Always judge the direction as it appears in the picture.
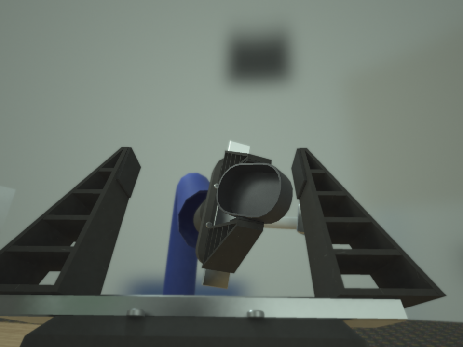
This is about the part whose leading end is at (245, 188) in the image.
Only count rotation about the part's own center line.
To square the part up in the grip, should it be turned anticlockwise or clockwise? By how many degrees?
5° anticlockwise
